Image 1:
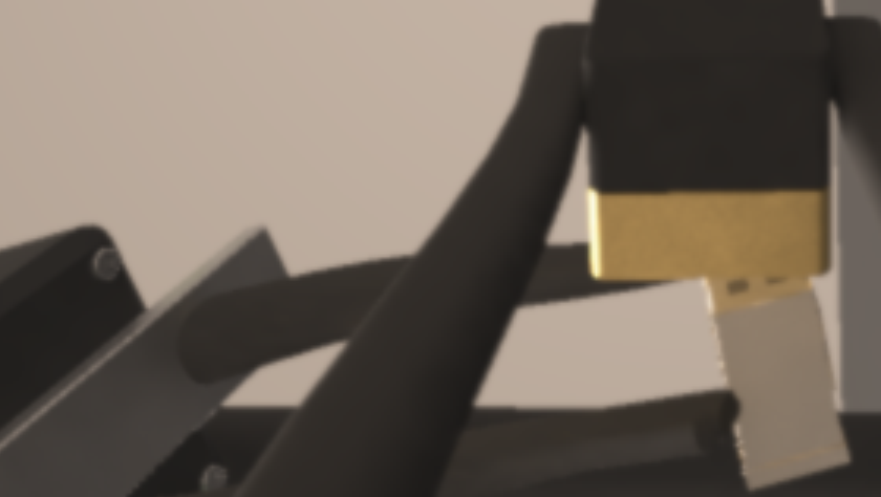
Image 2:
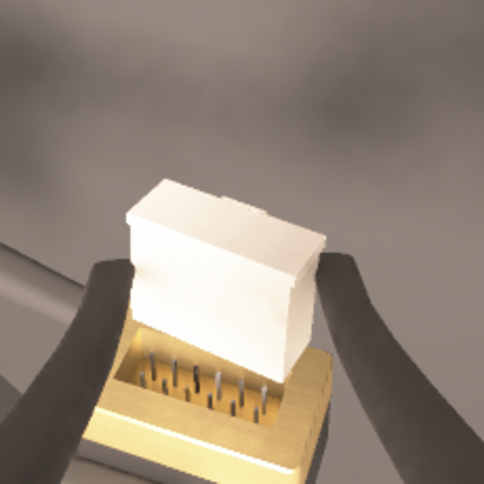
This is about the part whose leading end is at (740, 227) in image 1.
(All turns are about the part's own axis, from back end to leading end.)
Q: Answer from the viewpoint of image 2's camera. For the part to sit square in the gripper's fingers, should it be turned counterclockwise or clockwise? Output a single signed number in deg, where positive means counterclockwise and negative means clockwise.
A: 30
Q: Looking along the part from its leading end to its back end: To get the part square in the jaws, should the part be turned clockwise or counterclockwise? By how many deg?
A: 30° clockwise
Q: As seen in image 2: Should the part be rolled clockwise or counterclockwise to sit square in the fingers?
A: counterclockwise
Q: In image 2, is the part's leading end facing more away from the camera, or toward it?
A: away
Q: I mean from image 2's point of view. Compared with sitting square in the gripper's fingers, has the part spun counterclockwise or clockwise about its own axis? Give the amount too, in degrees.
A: 30° clockwise
